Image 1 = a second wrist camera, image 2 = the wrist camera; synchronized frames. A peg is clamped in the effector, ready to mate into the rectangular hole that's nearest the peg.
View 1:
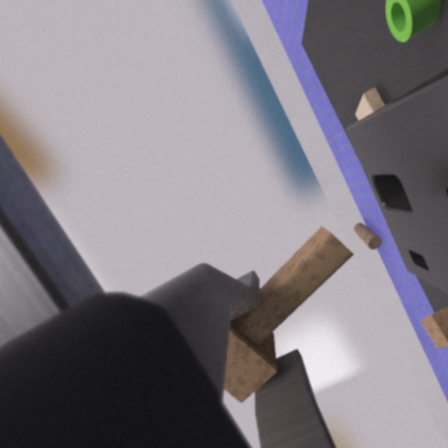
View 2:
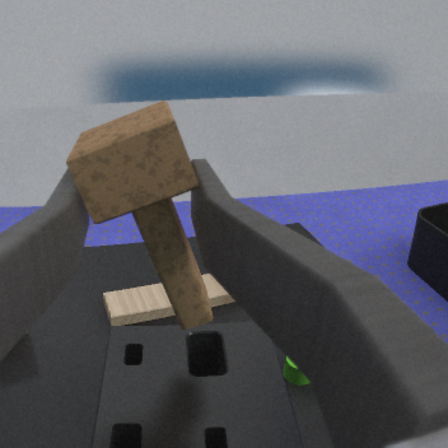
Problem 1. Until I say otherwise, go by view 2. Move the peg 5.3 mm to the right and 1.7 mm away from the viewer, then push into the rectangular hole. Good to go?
Not yet. Swing the peg's back end 19 deg to the right, pivoting on its leading end. Turn it 2 deg clockwise, as seen from its back end. Then make that move, and push it straight in.
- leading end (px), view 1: (336, 239)
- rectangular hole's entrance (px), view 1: (390, 193)
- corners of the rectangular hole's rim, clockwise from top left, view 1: (370, 176), (397, 175), (413, 214), (384, 207)
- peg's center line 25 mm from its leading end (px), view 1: (288, 286)
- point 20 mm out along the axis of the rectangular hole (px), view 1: (337, 221)
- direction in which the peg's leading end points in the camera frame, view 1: [0.66, -0.70, -0.27]
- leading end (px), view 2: (194, 307)
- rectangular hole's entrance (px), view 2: (206, 352)
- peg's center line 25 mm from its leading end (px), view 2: (170, 249)
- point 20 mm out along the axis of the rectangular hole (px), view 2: (209, 311)
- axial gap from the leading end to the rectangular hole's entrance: 23.2 mm
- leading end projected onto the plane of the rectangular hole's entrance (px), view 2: (192, 355)
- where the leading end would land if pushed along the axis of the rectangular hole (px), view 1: (397, 207)
